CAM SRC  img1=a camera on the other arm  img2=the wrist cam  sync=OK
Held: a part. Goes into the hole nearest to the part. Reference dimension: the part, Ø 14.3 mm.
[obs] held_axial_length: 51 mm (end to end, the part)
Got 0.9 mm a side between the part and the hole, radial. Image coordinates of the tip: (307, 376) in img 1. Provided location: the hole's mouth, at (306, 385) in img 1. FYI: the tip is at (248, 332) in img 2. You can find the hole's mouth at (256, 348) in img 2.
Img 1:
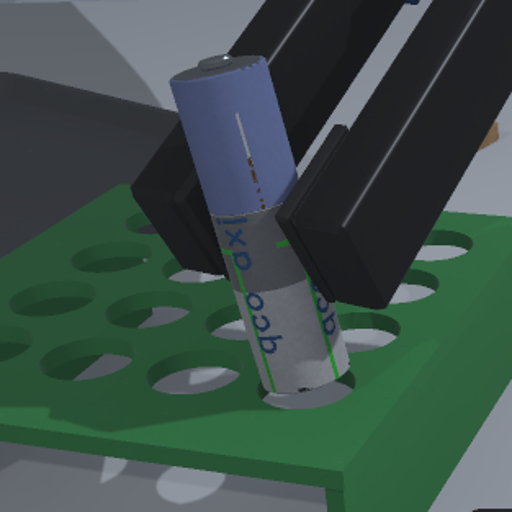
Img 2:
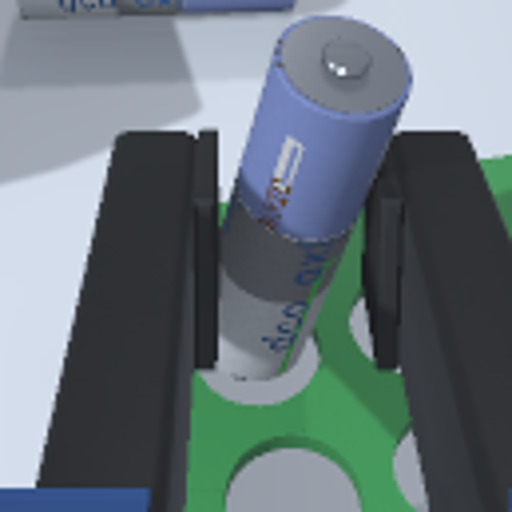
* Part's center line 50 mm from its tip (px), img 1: (216, 67)
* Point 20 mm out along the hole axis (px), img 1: (293, 271)
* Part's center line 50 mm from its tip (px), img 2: (344, 63)
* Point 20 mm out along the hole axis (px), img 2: (258, 256)
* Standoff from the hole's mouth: 2.3 mm
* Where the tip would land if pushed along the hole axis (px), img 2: (248, 342)
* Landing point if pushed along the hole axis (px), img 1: (308, 388)
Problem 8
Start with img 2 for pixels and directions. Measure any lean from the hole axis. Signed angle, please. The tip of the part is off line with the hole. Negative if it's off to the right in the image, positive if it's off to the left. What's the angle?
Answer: 11°
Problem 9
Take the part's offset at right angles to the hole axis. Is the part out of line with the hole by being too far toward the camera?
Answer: No
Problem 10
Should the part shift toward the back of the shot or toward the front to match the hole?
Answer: Toward the front
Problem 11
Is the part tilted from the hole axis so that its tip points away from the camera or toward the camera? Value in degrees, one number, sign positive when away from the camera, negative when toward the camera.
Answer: -1
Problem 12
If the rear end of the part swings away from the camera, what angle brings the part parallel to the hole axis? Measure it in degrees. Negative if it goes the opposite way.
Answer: -1
